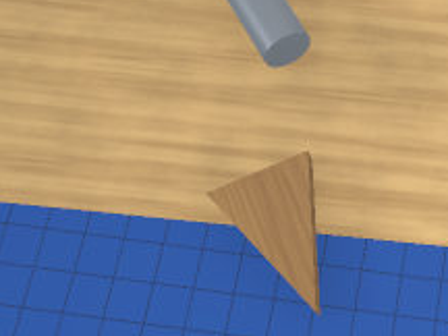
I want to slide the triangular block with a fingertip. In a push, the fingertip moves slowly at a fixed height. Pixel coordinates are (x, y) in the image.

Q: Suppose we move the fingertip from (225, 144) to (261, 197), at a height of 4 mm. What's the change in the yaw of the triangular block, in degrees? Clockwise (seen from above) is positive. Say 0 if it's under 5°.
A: 0

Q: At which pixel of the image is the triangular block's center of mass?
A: (279, 220)

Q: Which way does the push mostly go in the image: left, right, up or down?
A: down
